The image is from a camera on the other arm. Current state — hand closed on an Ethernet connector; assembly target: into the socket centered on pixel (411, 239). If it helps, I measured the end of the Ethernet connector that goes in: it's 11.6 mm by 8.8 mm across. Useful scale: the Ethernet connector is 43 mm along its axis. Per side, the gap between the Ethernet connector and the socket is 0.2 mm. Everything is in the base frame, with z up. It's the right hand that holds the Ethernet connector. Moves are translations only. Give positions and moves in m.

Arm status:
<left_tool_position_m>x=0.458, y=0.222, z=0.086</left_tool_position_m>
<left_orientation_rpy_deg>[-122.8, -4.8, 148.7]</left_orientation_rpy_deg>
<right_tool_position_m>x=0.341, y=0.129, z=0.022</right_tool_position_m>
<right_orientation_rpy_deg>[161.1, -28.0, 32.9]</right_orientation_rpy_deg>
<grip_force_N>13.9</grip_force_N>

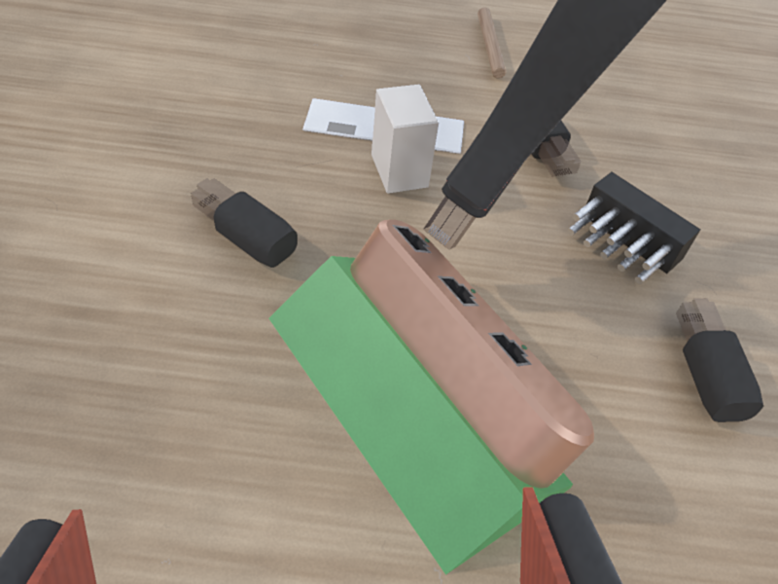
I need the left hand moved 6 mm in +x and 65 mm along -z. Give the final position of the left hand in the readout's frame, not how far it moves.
x=0.464, y=0.222, z=0.021
